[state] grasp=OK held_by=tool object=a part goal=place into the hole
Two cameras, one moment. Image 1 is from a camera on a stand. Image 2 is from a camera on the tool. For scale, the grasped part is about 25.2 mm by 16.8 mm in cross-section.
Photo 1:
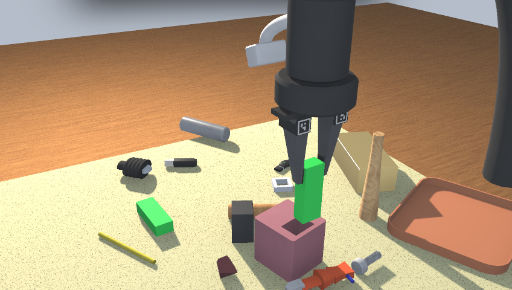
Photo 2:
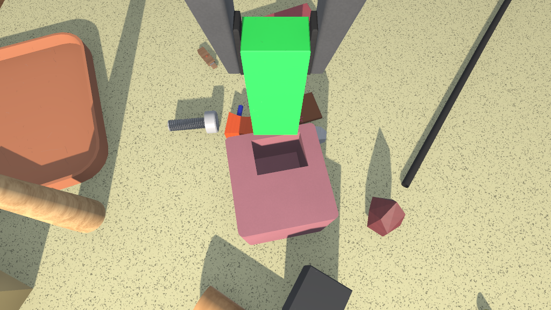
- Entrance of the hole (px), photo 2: (279, 153)
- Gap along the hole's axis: 18 mm
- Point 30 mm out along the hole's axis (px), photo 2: (280, 132)
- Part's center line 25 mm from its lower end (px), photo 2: (275, 99)
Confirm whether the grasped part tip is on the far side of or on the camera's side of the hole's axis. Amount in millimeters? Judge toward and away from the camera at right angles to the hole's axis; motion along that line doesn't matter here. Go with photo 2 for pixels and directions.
12 mm to the far side
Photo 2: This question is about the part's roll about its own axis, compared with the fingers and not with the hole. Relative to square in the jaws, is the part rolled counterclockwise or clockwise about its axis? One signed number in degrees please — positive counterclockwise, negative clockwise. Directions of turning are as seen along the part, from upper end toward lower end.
0
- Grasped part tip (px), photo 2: (275, 122)
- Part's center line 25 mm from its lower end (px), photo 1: (308, 198)
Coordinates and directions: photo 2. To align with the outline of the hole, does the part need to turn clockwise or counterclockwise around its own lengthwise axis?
Counterclockwise
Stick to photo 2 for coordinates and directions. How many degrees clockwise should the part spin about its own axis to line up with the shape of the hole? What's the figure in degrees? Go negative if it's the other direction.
-11
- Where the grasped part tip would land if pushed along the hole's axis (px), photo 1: (306, 230)
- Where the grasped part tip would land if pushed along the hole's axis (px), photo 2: (275, 135)
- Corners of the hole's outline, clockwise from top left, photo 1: (280, 226), (299, 215), (314, 224), (296, 235)
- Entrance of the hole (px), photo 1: (297, 225)
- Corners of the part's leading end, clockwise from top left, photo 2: (254, 109), (296, 109), (297, 135), (253, 135)
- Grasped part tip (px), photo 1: (307, 217)
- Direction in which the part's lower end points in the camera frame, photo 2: [0.00, 0.36, 0.93]
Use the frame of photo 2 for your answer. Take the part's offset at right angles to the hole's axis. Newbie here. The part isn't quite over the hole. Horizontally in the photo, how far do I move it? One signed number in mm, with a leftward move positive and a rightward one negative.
-3 mm
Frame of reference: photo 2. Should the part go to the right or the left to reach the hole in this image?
The right
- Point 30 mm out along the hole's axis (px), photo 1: (299, 203)
